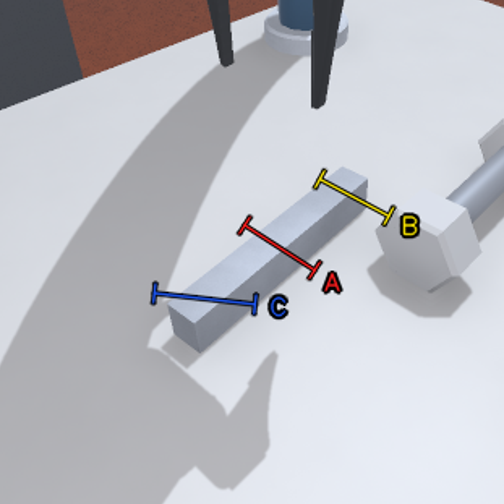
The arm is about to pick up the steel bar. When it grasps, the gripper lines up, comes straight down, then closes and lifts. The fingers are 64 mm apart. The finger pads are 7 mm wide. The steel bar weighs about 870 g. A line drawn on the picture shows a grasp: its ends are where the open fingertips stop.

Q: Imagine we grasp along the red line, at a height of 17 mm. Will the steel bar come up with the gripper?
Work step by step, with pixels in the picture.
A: Open fingertips: [244, 225] and [314, 270]
Way in: clear.
The fingers overlap it by 11 mm from their tips.
Width at the pads: 23 mm
Once gripped, the pads press on it head-on.
Weight: about 870 g
Center of mass: [278, 250], 0 mm horizontally from the middle of where it's gripped
The pads can hold that.
Answer: Yes
